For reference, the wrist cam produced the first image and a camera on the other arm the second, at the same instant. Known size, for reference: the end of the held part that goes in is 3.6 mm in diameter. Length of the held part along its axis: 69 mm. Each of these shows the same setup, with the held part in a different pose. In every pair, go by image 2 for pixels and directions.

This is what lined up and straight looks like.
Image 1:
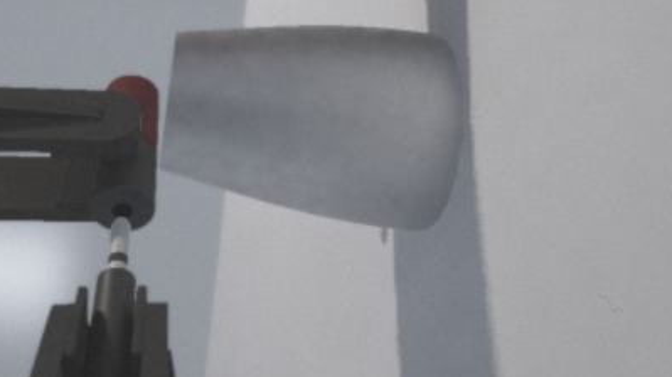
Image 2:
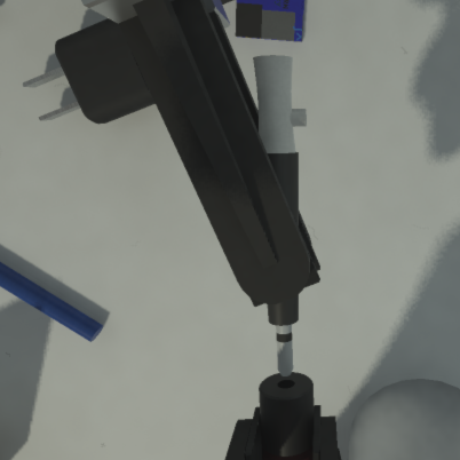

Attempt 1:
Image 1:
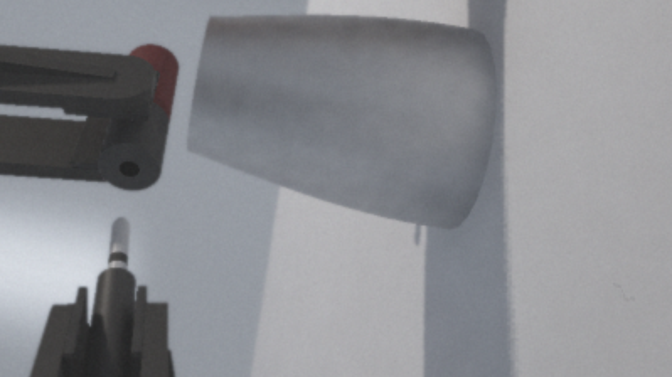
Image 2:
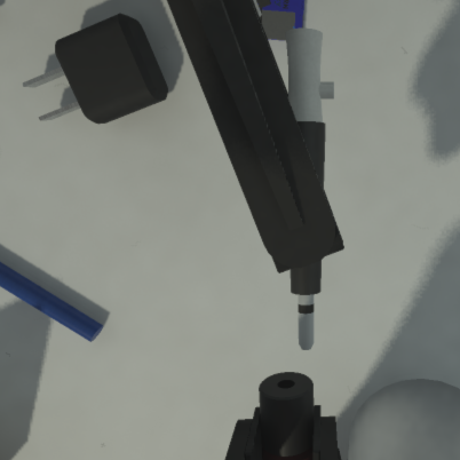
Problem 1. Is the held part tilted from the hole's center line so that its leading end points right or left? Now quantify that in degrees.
2 deg left
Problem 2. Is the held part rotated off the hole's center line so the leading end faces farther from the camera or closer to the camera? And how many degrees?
6 deg closer
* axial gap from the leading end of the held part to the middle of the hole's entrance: 8.7 mm

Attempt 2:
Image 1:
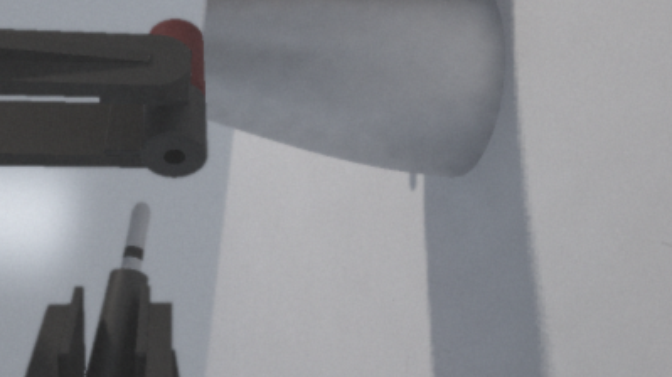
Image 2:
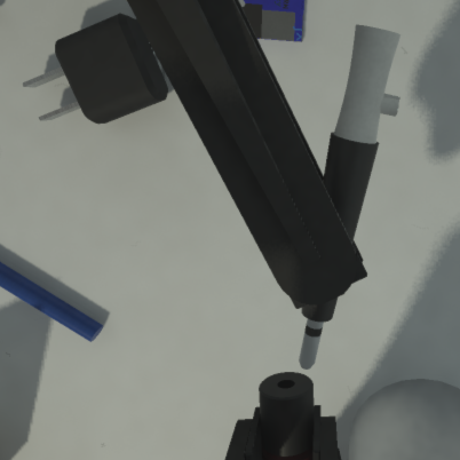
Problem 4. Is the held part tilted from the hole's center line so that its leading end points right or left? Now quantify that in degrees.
12 deg left
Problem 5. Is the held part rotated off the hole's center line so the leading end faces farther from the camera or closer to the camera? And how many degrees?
9 deg farther
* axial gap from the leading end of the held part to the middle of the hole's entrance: 7.0 mm

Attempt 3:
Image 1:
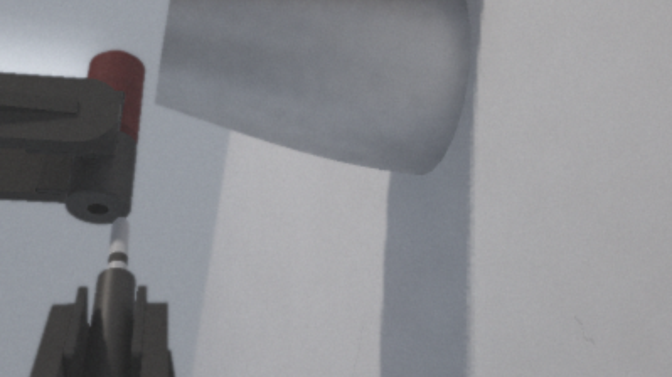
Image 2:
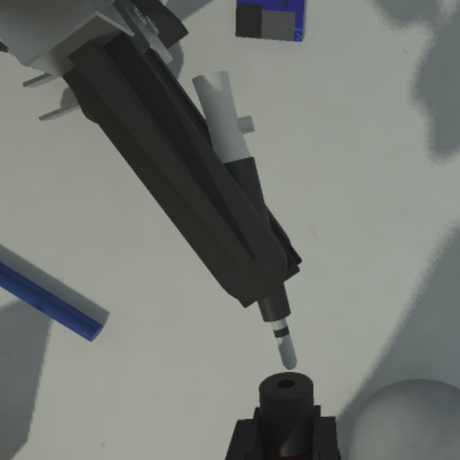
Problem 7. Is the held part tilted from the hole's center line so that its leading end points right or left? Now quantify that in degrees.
13 deg right
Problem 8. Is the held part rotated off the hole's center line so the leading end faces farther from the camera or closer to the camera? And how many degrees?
4 deg closer
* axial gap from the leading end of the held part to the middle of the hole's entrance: 1.7 mm
